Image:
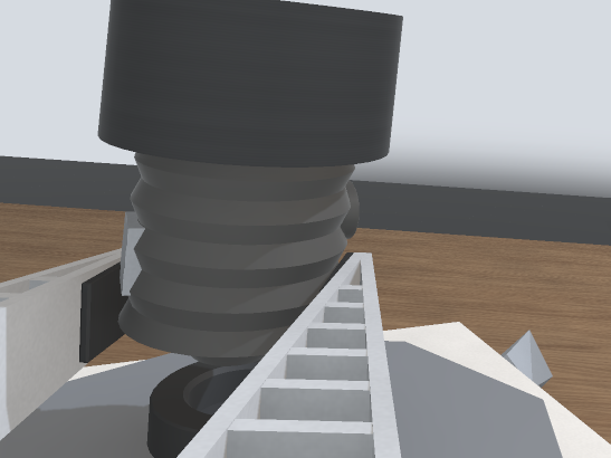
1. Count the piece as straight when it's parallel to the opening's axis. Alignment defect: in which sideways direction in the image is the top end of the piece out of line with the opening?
Right
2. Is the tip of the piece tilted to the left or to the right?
The tip is tilted to the left.
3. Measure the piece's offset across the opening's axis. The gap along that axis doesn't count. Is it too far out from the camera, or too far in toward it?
Too far in toward the camera, 5 mm.
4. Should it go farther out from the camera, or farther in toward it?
Farther out from the camera, 5 mm.
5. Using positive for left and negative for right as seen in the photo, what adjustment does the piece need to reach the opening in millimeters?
-4 mm
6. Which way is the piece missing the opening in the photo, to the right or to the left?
It's missing it to the left.
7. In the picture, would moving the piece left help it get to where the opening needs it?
No
